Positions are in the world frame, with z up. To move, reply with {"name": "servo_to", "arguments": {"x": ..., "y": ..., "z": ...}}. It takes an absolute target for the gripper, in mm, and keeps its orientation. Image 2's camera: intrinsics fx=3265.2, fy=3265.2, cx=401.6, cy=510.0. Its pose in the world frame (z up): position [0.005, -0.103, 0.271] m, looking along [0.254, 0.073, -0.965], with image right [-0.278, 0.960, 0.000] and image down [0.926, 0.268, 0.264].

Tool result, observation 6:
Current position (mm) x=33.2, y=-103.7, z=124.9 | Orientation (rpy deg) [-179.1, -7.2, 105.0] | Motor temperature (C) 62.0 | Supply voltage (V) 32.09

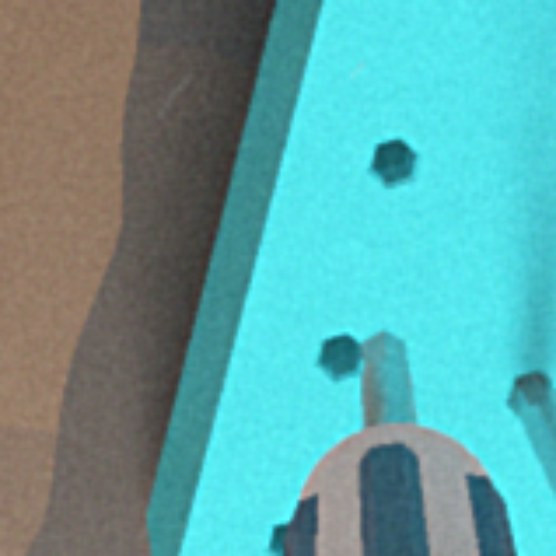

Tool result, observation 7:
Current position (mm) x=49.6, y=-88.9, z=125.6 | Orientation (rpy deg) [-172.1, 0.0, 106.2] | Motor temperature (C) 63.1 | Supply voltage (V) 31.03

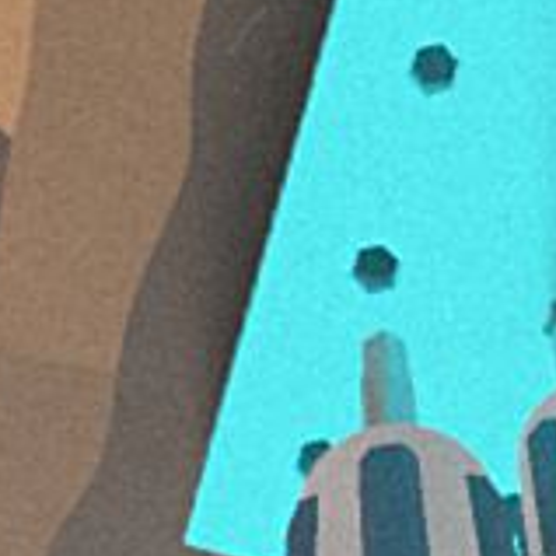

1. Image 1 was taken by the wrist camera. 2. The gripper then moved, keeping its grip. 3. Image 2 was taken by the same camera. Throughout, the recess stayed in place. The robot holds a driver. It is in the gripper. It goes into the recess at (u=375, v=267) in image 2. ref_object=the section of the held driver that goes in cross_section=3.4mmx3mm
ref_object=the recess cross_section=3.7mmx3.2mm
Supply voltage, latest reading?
31.03 V

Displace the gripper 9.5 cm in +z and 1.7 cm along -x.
{"name": "servo_to", "arguments": {"x": 32.6, "y": -88.9, "z": 220.6}}

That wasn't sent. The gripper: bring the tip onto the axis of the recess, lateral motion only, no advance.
{"name": "servo_to", "arguments": {"x": 50.0, "y": -89.6, "z": 125.6}}
